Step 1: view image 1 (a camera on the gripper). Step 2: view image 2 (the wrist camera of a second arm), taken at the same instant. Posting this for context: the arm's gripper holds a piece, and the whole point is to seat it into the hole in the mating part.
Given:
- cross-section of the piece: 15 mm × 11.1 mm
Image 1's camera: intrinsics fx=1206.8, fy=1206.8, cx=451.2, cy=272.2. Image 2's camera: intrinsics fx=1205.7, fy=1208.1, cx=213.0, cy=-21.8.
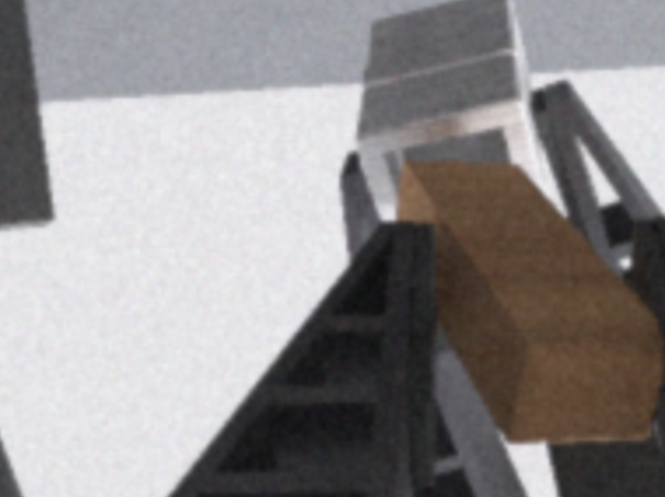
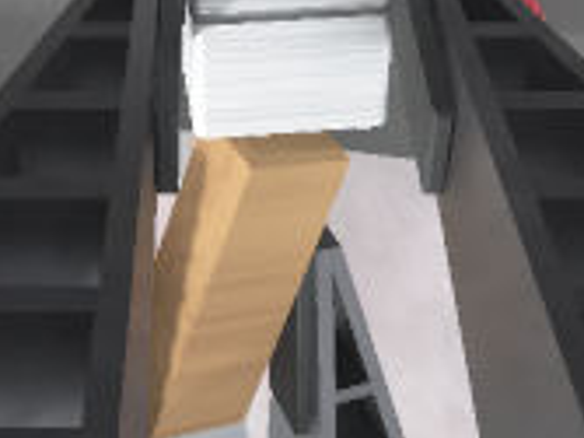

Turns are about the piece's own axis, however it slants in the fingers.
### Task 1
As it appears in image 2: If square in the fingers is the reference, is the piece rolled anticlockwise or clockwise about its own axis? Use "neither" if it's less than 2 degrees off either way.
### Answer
anticlockwise
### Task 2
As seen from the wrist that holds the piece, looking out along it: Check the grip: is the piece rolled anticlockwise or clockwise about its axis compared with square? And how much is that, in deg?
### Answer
10 degrees clockwise
